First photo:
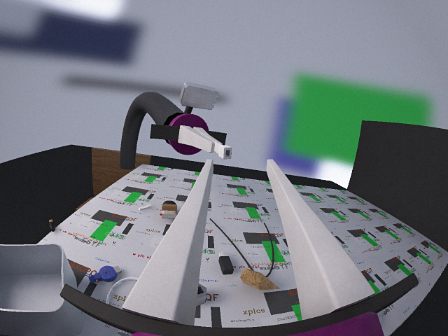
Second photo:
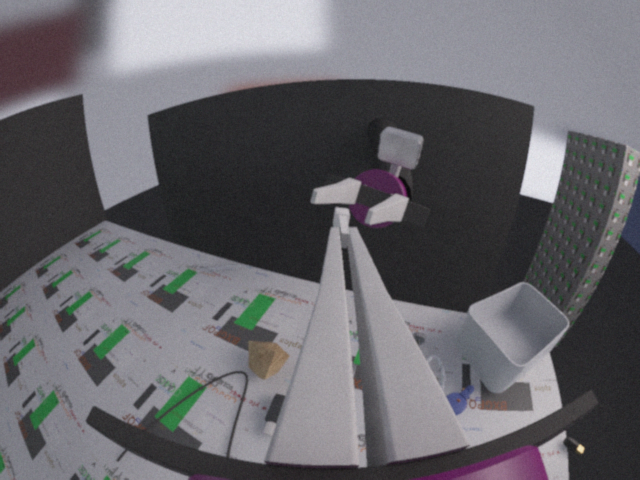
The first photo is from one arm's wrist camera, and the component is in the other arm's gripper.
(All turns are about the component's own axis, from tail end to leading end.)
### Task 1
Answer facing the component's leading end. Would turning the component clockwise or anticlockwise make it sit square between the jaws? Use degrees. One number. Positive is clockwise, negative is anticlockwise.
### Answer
7
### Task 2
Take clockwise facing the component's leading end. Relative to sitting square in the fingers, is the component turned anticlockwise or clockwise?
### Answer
Anticlockwise
